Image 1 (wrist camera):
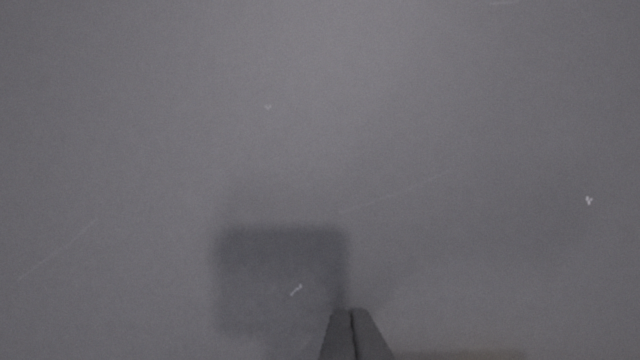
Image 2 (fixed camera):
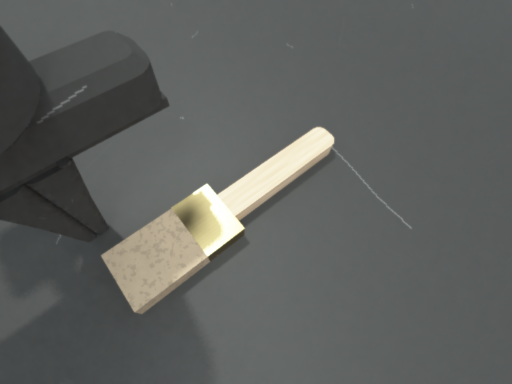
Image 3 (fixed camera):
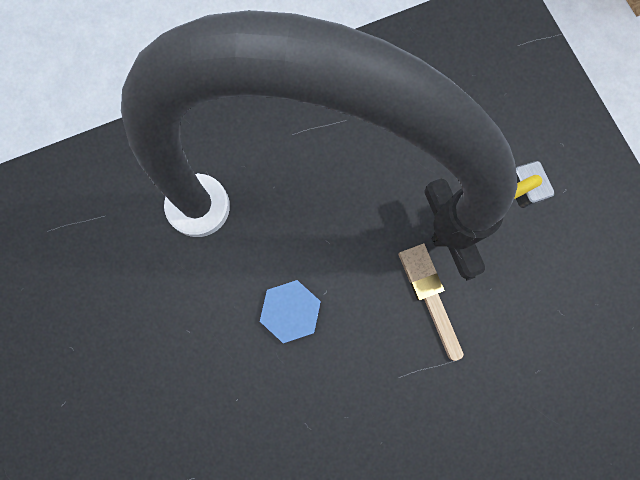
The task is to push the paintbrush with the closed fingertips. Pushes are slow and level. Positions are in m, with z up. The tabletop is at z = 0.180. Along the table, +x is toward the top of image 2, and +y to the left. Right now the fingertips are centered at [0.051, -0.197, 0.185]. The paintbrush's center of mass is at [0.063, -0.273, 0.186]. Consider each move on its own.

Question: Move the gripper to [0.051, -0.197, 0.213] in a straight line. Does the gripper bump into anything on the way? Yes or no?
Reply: No

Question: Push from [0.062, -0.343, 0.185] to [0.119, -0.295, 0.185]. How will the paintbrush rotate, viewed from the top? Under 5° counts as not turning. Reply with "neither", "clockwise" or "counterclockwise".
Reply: counterclockwise

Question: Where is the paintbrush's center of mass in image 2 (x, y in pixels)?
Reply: [223, 211]
